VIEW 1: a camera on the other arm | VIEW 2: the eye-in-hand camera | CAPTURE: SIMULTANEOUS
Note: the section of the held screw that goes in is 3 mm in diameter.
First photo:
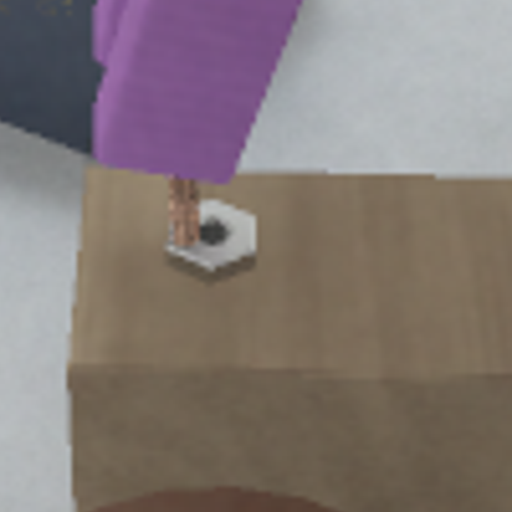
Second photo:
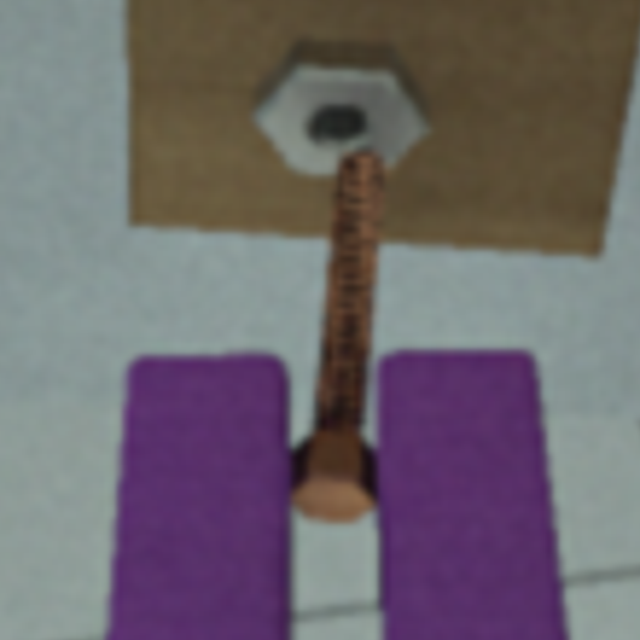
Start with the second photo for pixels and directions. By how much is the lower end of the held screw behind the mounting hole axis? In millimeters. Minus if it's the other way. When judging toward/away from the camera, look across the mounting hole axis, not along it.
2.7
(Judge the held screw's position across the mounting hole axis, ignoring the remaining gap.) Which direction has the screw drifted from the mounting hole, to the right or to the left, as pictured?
It has drifted to the right.
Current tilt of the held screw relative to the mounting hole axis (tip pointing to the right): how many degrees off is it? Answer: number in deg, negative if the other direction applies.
1
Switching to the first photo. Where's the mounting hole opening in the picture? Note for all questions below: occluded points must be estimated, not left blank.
(211, 230)
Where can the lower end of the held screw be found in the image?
(185, 237)
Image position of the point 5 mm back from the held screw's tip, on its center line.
(183, 201)
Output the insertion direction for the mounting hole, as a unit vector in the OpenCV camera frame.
[0.00, 0.73, 0.68]
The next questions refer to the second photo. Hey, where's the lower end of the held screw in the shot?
(361, 163)
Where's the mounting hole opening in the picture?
(340, 128)
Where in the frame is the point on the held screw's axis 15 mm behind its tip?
(343, 372)
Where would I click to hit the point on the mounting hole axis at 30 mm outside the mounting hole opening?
(313, 559)
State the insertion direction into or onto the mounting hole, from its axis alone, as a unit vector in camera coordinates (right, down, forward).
[0.05, -0.73, 0.68]
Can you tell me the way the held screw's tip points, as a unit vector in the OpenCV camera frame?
[0.08, -0.76, 0.64]
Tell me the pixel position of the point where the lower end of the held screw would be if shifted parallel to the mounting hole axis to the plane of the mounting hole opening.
(362, 160)
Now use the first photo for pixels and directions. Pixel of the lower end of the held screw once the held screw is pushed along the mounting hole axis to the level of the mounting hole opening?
(185, 239)
